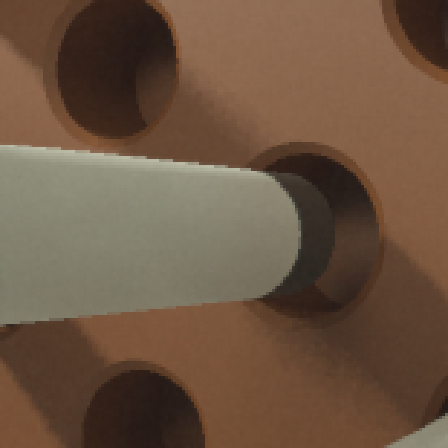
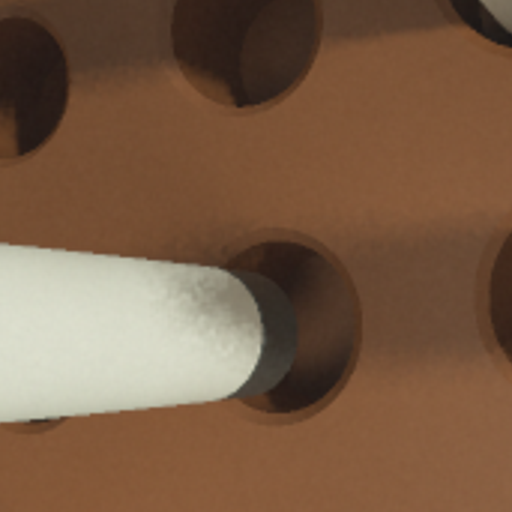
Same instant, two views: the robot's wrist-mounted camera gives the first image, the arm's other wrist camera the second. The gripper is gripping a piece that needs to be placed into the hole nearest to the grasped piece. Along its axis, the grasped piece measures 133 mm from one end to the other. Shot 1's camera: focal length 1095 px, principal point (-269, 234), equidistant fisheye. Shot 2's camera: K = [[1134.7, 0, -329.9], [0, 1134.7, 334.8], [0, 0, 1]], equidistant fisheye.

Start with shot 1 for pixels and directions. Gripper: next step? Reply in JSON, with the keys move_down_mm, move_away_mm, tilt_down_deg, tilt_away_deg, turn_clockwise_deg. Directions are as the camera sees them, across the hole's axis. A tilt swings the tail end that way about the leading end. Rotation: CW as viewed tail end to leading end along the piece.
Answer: {"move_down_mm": 0.3, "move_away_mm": 1.2, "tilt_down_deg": 0, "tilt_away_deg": 0, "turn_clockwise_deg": 0}

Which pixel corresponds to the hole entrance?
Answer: (299, 236)

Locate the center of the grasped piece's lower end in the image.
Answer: (284, 234)

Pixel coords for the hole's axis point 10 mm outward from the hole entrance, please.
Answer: (271, 236)

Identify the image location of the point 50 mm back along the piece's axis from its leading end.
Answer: (82, 234)

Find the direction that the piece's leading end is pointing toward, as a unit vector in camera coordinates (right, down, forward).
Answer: [0.80, 0.00, 0.60]

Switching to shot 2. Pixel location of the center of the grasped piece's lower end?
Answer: (245, 334)

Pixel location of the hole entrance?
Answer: (272, 326)

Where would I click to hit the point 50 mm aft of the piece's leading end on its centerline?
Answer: (37, 333)

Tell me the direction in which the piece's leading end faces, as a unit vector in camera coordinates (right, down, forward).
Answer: [0.80, 0.00, 0.60]

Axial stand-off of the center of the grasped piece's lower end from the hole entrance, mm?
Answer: 8 mm

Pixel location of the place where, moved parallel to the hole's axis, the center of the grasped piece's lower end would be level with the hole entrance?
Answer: (268, 334)

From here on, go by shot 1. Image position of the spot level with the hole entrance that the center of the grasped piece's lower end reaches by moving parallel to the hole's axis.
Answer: (306, 234)
